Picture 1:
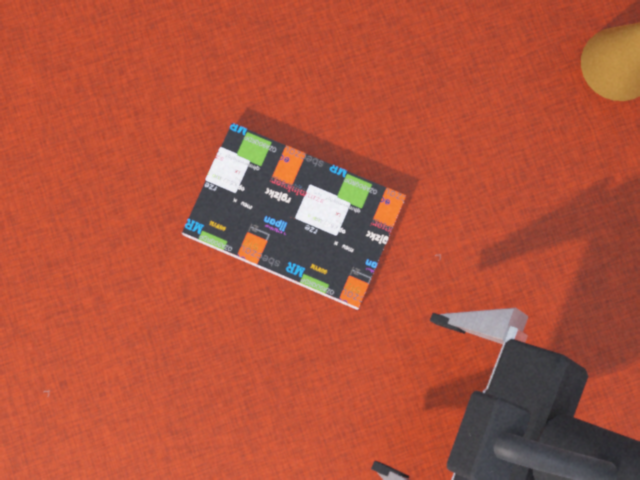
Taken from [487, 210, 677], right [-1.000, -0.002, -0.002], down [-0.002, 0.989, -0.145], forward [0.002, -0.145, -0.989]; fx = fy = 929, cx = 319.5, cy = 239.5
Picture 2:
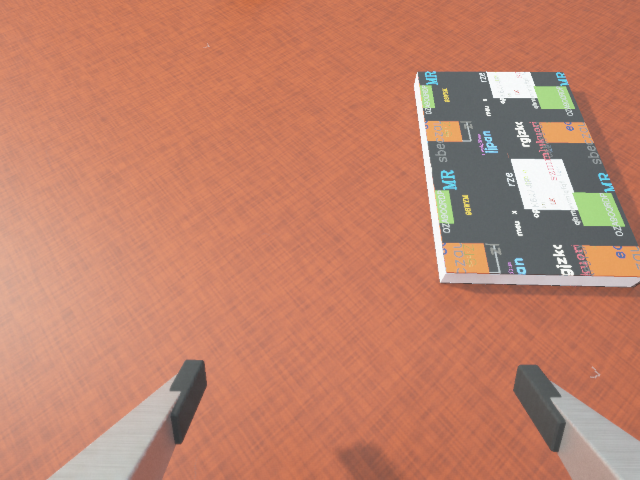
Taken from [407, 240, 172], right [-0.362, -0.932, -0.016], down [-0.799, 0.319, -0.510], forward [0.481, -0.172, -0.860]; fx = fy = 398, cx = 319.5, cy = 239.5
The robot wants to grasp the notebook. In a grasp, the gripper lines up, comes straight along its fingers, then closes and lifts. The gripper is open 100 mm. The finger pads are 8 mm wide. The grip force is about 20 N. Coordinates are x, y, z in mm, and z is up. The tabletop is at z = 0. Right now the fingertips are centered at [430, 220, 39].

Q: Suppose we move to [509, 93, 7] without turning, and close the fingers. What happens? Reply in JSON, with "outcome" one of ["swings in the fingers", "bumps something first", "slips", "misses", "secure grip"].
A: {"outcome": "secure grip"}
